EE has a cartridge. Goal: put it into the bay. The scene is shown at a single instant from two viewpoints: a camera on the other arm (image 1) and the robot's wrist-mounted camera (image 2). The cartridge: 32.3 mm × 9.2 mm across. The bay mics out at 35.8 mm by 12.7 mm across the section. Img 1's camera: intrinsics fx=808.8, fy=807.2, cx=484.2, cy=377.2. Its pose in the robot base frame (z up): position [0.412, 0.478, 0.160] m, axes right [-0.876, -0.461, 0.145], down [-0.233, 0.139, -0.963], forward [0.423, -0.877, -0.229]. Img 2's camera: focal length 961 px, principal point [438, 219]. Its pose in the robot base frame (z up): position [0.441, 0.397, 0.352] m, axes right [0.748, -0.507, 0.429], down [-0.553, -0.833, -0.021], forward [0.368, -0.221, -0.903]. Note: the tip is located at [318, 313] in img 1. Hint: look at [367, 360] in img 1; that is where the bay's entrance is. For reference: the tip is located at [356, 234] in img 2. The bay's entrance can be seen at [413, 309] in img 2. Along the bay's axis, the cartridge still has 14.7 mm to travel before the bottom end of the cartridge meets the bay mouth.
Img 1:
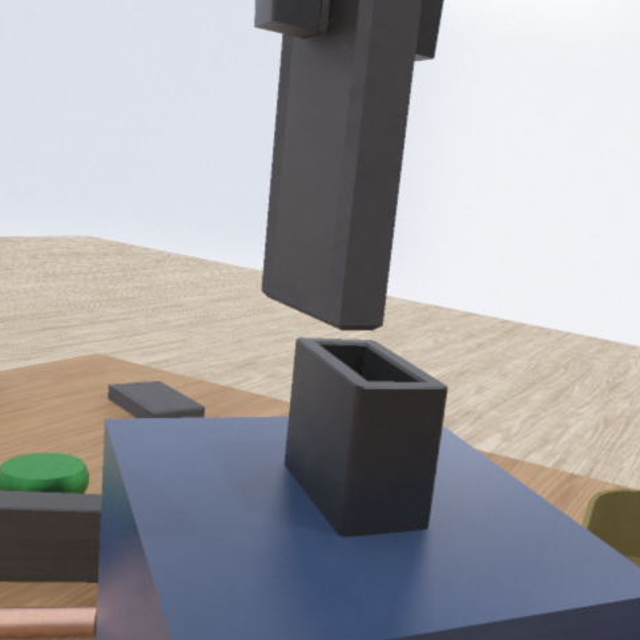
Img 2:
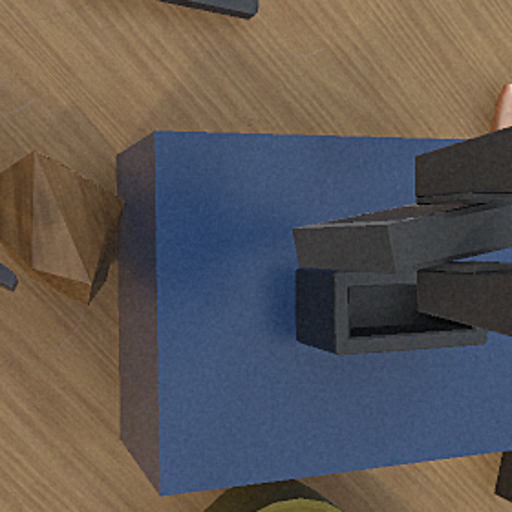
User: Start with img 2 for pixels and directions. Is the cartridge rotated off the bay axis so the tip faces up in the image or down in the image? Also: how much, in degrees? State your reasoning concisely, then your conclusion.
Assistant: Tip at [356, 234]
50 mm back along its center line: [446, 232]
If it were straight, that would be at [446, 232]
The difference has a component of 0.0 px down in the image
At about 5.08 px/mm, that's 0.0 / 5.08 = 0.0 mm
Its tail end leans asin(0.0 / 50) = 0° that way
=> 0 deg
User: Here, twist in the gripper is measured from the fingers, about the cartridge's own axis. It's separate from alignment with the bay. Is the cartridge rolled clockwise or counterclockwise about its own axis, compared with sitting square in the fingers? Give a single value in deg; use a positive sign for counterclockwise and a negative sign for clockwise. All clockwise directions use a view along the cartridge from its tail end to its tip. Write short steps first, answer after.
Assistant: Across its tip, its midline runs from [354, 220] to [359, 248]
Square in the fingers, that would run from [356, 220] to [357, 248]
So it's rolled about 10° counterclockwise
=> 10
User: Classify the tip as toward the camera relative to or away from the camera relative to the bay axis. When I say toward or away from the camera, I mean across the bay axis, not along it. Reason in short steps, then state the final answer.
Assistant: Img 2: tip at [356, 234], bay at [413, 309]
Img 1: tip at [318, 313], bay at [367, 360]
Let g be the gap along the axis, d the offset away from img 2's camera, and s the offset downward in img 2
s ≈ -17.9 mm
In img 2 it looks -16.5 mm out along the axis: 0.41 g + 0.91 d + 0.08 s = -16.5
In img 1 it looks 8.1 mm out along the axis: 0.97 g + 0.22 d + 0.06 s = 8.1
Solving: g = 14.7 mm, d = -23.2 mm
=> toward
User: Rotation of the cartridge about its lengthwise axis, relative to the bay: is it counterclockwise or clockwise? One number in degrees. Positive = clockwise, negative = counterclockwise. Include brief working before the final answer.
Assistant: Across its tip, its midline runs from [354, 220] to [359, 248]
Matched to the bay, that would run from [356, 220] to [357, 248]
So it's rolled about 10° counterclockwise
=> -10
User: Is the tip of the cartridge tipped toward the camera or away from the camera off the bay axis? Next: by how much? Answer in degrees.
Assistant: 0 deg
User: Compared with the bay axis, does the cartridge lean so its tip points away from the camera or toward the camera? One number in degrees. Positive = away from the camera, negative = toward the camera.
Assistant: 0
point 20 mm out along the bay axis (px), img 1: [377, 275]
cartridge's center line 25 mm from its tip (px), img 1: [331, 183]
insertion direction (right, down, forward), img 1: [-0.15, 0.96, 0.23]
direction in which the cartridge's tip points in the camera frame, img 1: [-0.15, 0.96, 0.23]
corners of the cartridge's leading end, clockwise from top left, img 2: [296, 232], [409, 209], [414, 236], [301, 260]
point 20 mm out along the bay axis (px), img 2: [446, 314]
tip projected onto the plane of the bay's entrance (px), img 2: [336, 234]
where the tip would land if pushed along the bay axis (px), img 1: [310, 385]
